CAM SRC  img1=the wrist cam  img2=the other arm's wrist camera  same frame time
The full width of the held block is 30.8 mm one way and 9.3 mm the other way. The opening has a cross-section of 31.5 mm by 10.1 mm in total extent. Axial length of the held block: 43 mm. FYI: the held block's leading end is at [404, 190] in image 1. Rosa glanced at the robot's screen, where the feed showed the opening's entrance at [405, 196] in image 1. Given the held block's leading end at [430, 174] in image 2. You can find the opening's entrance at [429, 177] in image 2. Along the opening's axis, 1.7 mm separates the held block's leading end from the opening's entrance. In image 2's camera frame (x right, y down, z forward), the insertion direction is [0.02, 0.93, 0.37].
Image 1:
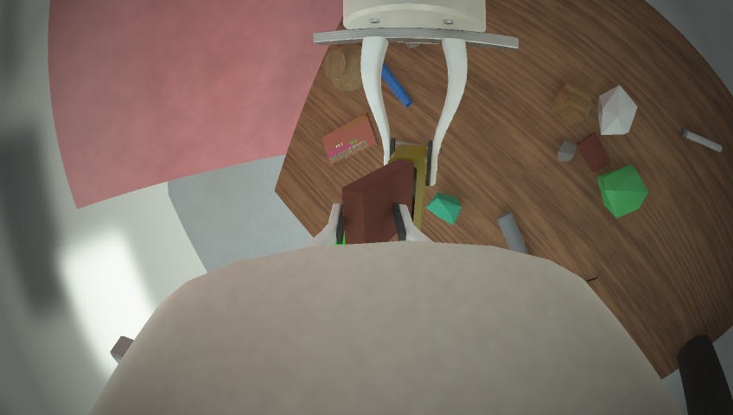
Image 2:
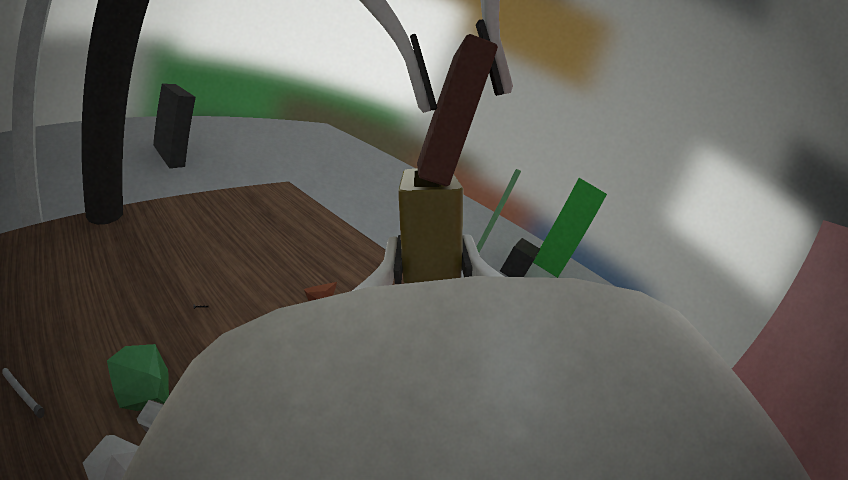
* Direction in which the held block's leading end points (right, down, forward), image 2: [-0.31, 0.89, 0.32]
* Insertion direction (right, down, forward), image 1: [0.23, -0.41, 0.88]

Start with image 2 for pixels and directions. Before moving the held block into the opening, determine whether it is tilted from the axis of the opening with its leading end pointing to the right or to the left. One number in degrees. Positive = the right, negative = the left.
-20

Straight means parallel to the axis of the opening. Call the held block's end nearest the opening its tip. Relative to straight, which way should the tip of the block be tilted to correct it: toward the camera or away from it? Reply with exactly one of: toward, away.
away

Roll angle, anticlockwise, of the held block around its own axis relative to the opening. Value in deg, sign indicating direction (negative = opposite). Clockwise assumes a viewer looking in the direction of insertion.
1
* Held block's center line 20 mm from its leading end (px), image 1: [384, 205]

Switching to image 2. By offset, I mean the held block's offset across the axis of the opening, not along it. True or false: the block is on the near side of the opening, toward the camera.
True

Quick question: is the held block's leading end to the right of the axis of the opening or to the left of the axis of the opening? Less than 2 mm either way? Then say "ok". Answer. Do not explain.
ok
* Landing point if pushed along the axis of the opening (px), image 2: [430, 179]
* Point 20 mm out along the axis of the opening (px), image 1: [400, 214]
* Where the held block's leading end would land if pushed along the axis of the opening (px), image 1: [404, 188]
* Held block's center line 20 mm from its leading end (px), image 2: [450, 115]
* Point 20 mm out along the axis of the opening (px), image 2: [427, 117]
